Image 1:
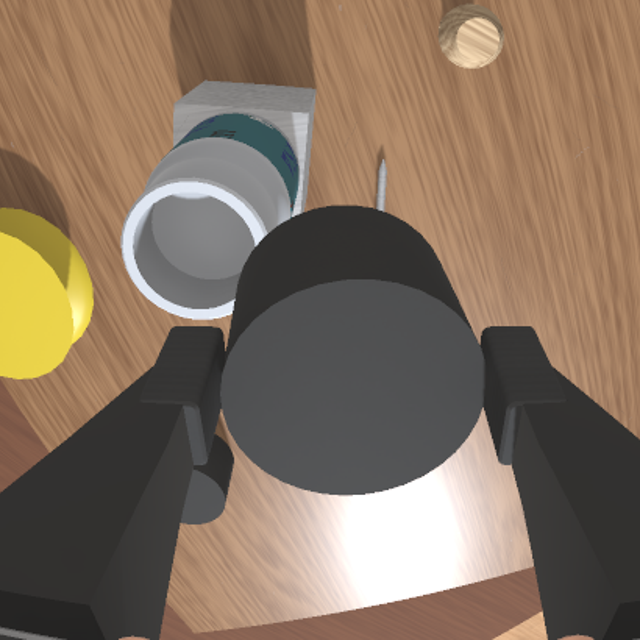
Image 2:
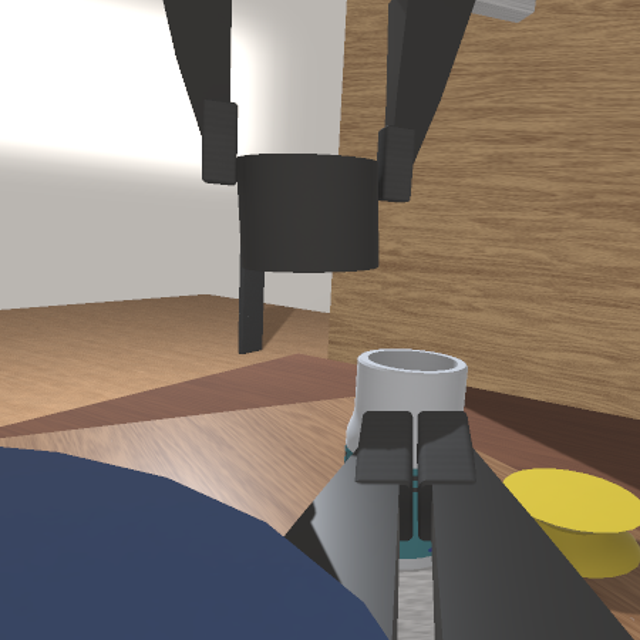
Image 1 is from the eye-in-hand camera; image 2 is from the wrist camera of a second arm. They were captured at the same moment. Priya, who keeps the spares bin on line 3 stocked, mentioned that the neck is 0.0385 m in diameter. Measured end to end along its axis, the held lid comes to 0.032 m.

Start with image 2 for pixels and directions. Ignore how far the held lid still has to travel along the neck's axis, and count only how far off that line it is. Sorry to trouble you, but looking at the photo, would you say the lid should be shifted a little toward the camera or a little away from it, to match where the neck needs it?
away
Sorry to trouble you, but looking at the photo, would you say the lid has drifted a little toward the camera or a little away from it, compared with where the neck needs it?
toward
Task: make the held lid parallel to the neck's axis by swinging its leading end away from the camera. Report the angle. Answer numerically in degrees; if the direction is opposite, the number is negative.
-1
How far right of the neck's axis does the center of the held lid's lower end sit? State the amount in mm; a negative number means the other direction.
-35.5
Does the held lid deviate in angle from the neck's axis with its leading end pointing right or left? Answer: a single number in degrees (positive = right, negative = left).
4
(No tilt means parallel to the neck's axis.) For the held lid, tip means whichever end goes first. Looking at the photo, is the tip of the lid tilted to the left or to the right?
To the right.
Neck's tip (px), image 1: x=193, y=253
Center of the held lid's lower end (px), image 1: x=342, y=304
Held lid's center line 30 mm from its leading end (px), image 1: x=354, y=394
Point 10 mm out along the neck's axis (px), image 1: x=184, y=270
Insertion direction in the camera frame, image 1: [0.00, -0.42, 0.91]
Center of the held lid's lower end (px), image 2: x=311, y=266
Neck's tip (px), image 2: x=413, y=359
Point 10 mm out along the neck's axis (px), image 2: x=415, y=331
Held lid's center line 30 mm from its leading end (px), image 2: x=308, y=167
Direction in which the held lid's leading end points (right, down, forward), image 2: [-0.01, 0.97, 0.23]
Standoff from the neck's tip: 30.1 mm
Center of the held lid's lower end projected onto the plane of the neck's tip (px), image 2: x=307, y=359
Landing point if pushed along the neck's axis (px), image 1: x=343, y=245
